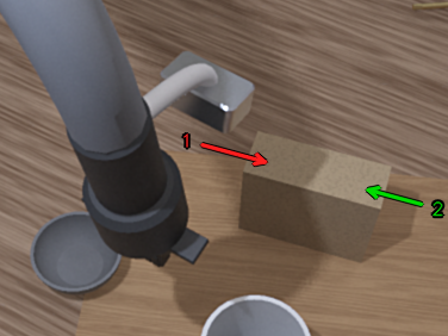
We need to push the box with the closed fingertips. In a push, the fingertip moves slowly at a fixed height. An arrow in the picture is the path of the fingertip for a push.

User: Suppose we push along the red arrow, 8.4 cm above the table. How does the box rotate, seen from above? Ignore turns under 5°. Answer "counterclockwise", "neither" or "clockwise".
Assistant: neither

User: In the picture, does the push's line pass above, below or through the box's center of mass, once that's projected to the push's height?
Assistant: Through it

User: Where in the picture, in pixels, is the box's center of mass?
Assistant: [310, 198]

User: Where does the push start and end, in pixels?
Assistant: From [202, 144] to [264, 161]
